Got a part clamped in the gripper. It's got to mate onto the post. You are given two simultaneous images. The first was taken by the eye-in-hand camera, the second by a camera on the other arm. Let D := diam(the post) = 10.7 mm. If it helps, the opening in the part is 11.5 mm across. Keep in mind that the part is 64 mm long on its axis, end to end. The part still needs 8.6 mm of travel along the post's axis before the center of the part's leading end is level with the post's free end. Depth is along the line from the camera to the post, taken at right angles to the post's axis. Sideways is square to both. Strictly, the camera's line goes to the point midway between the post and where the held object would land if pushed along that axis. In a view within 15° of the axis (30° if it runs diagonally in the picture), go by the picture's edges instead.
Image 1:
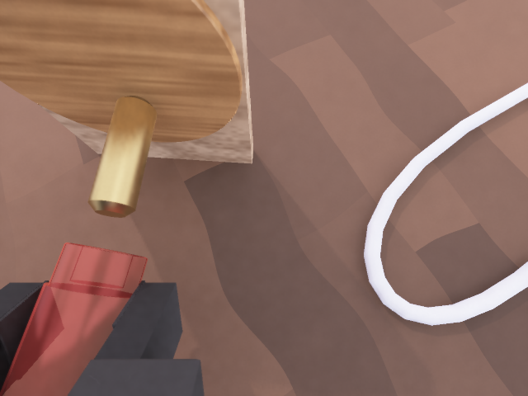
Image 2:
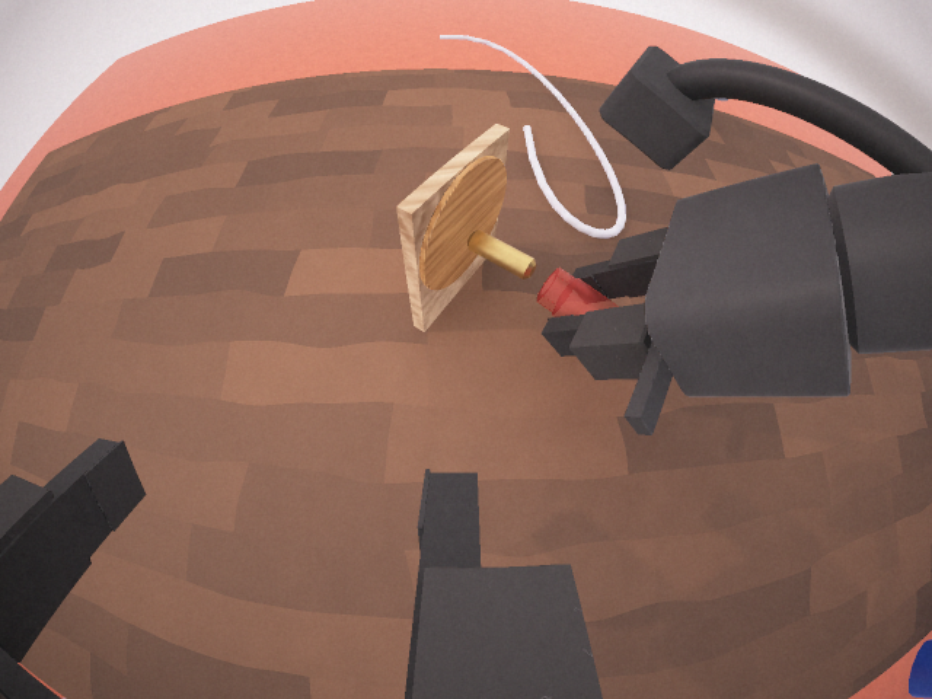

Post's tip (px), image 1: (110, 214)
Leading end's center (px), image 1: (108, 250)
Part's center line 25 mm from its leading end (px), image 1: (70, 364)
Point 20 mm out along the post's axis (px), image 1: (88, 300)
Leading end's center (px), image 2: (548, 284)
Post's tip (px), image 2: (532, 271)
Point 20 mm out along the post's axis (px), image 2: (571, 293)
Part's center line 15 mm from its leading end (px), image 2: (575, 303)
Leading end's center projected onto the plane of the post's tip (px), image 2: (531, 275)
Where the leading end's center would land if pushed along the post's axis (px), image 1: (117, 217)

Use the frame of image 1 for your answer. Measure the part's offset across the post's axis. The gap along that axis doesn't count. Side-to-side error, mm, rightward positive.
1.6 mm

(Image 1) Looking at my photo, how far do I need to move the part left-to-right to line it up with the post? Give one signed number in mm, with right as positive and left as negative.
-1.6 mm

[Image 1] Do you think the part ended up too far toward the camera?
No

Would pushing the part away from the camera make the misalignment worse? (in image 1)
Yes

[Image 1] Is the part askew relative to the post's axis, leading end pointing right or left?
Right

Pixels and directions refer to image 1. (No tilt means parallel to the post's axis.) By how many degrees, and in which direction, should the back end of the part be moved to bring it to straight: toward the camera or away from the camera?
3°, toward the camera

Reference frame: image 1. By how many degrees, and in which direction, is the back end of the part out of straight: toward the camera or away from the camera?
3°, away from the camera
